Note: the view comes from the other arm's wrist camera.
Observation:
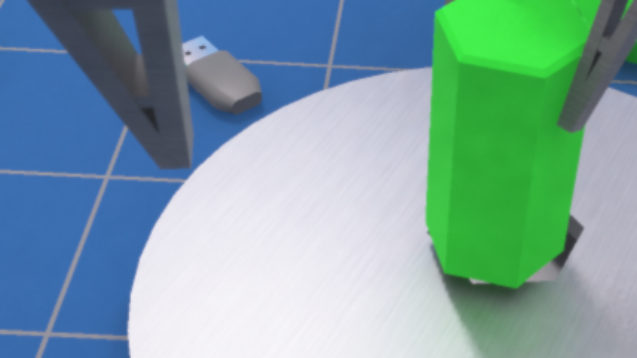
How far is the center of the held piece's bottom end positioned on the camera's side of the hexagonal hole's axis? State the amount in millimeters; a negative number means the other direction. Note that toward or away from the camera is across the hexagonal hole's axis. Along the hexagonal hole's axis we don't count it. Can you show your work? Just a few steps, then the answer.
Tip at (493, 239), hexagonal hole at (506, 230)
Gap along the axis ≈ 3.7 mm
Pushed straight in, it lands at (492, 250)
Its miss has a component of 21.4 px toward the camera
Scale that way ≈ 2.94 px/mm
Offset = 21.4 / 2.94 = 7.3 mm
Final answer: 7.3

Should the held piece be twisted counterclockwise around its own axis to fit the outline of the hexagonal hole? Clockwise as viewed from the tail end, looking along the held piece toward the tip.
yes

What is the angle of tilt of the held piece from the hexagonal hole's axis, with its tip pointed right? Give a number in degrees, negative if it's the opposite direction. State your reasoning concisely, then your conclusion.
Tip at (493, 239)
50 mm back along its center line: (511, 75)
If it were straight, that would be at (509, 74)
The difference has a component of 2.3 px right
At about 4.78 px/mm, that's 2.3 / 4.78 = 0.5 mm
Its tail end leans asin(0.5 / 50) = 1° that way, so its tip points left
Final answer: -1

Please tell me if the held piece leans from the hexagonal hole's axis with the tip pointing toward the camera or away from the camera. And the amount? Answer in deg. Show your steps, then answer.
If it were straight, the held piece would be seen about 44° from end-on
It's seen about 44° from end-on
Its tail end leans 44 - 44 = 0°
Final answer: 0°
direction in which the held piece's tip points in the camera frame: [-0.06, 0.72, 0.69]
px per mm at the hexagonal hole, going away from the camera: 2.9
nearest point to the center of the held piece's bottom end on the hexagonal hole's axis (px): (507, 219)
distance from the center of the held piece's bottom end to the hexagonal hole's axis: 7.8 mm
